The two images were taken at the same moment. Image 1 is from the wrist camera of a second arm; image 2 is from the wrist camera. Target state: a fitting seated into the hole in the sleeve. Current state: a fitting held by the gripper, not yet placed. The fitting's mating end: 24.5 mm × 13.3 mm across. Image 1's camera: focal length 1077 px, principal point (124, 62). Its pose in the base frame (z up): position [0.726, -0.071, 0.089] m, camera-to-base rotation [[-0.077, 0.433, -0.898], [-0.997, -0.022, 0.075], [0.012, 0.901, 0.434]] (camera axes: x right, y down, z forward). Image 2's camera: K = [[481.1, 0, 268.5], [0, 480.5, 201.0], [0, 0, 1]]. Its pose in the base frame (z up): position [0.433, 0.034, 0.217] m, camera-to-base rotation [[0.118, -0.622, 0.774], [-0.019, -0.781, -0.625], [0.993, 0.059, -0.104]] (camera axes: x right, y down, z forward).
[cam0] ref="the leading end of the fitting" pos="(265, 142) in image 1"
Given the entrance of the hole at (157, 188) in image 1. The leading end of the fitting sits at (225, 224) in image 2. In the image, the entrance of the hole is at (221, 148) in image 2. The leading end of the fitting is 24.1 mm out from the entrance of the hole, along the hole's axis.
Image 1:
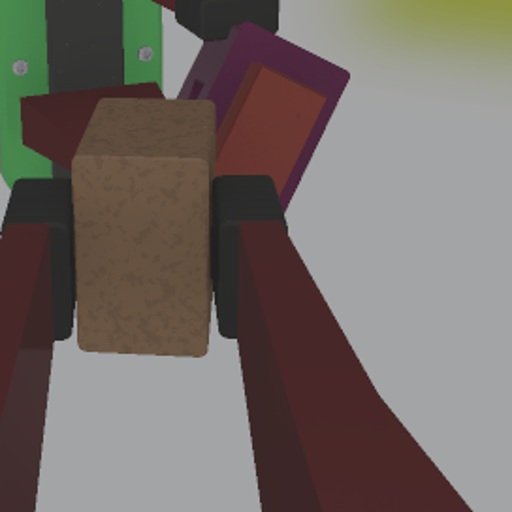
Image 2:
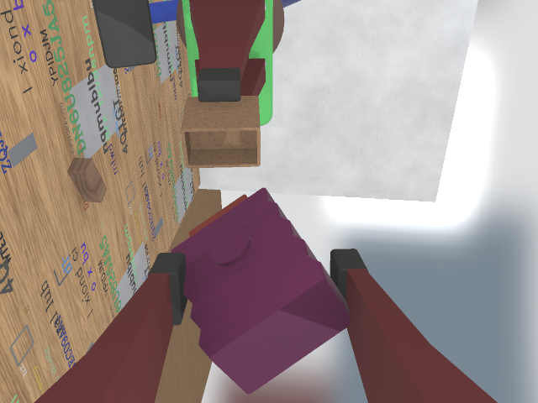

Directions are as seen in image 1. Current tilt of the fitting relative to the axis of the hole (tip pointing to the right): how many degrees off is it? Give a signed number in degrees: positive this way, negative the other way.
+9
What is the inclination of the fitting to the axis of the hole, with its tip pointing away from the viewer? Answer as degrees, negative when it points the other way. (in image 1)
-18
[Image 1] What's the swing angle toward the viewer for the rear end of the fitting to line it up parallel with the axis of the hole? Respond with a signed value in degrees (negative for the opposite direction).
+18
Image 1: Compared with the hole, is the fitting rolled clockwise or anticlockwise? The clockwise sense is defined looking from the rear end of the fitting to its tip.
anticlockwise
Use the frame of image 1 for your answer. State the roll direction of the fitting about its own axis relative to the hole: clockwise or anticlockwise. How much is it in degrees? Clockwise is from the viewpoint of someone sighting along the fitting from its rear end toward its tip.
27° anticlockwise
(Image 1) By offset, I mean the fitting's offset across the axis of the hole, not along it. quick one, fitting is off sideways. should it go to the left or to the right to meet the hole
to the left
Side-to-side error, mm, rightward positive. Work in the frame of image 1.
16.8 mm
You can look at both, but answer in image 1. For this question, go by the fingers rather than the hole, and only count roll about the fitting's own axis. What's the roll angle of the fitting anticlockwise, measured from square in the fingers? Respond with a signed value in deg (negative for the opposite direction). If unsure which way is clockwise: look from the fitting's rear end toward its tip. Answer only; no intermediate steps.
+29
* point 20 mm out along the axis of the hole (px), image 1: (167, 142)
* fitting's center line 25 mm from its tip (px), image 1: (240, 134)
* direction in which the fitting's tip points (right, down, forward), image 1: [0.07, -0.01, -1.00]
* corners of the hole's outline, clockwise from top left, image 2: (184, 131), (256, 130), (257, 163), (188, 165)
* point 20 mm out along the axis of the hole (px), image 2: (220, 181)
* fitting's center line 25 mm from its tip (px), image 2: (245, 263)
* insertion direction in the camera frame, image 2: [-0.04, -0.66, 0.75]
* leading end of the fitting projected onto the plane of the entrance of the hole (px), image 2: (227, 182)
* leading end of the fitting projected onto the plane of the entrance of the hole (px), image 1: (266, 198)
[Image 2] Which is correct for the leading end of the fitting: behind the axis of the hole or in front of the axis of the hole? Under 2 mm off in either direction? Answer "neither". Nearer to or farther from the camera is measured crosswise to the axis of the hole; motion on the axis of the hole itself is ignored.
behind
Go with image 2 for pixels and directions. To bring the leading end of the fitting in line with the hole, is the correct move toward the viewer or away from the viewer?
toward
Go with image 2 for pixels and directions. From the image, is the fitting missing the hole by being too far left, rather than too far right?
No
